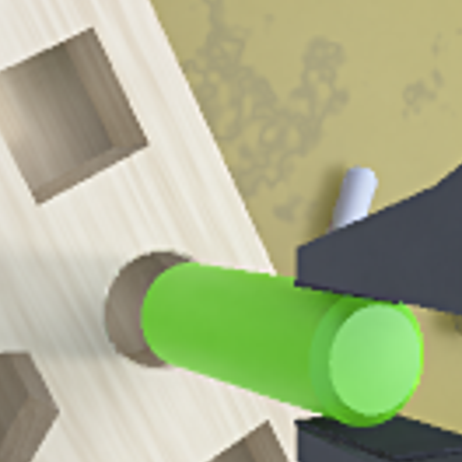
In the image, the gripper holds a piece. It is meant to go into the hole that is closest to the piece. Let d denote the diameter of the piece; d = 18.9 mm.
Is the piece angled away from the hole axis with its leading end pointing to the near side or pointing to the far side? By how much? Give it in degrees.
0°

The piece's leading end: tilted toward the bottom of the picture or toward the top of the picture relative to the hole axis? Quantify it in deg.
0°

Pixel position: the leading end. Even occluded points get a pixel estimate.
[185, 313]

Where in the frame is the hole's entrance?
[161, 309]

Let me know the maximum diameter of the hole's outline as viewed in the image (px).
117

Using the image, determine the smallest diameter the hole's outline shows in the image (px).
105

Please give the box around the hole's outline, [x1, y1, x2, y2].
[106, 252, 213, 367]

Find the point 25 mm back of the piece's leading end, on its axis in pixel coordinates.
[248, 329]

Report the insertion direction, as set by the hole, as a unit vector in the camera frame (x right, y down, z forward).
[-0.49, 0.01, 0.87]

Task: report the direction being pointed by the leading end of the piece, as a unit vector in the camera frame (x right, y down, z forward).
[-0.49, 0.01, 0.87]

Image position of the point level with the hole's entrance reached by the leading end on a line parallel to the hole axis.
[168, 309]
